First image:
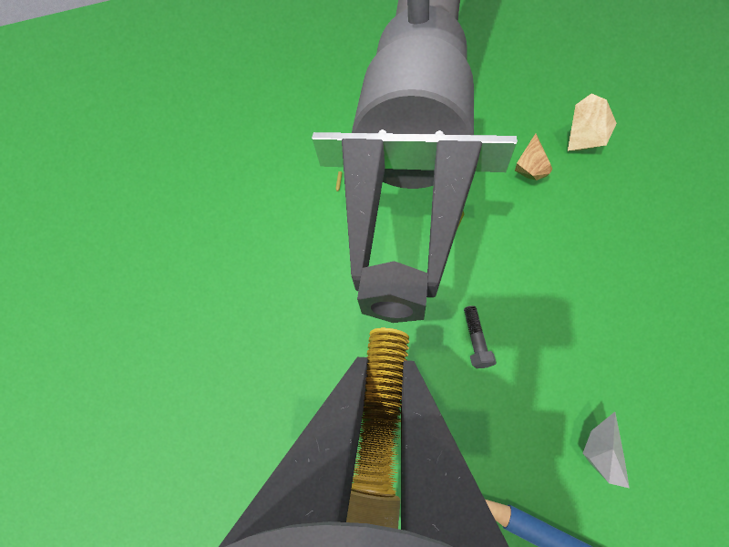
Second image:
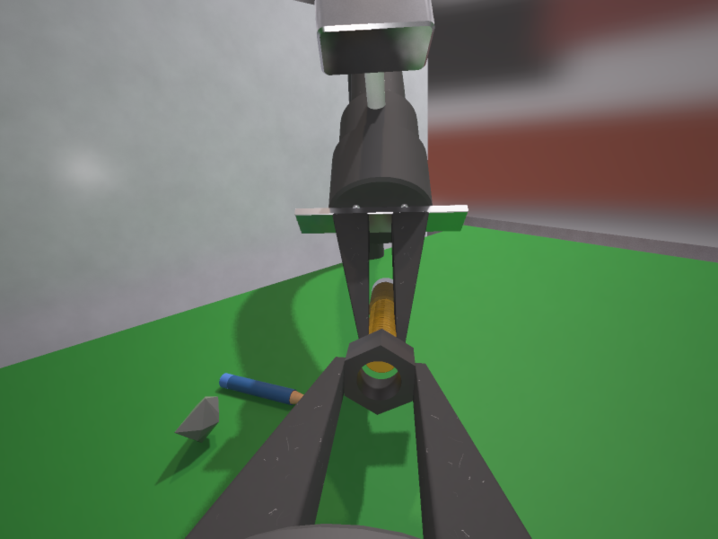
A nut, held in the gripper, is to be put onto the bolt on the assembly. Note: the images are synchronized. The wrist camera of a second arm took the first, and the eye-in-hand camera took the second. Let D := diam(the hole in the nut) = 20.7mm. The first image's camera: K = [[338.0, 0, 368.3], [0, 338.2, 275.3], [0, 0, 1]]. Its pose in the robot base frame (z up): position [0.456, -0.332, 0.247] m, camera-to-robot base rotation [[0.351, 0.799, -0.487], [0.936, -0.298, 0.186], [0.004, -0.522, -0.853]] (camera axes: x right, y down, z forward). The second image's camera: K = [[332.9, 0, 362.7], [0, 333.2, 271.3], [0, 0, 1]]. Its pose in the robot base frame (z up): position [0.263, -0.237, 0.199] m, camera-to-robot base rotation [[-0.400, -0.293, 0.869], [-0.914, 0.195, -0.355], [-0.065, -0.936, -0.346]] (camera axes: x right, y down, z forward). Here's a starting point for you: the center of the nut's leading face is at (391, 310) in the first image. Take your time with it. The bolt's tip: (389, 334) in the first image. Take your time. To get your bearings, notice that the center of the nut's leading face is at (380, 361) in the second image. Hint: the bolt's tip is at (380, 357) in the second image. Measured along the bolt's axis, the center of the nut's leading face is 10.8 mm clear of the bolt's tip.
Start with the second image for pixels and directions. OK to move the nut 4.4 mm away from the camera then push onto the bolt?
Yes. It's already straight, so go ahead.
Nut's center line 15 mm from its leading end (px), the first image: (394, 282)
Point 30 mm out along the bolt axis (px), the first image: (395, 279)
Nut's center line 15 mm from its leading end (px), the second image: (379, 378)
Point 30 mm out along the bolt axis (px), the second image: (378, 392)
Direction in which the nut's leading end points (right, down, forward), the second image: [0.09, -0.28, 0.96]
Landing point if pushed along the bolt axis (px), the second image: (381, 350)
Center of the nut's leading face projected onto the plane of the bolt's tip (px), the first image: (389, 331)
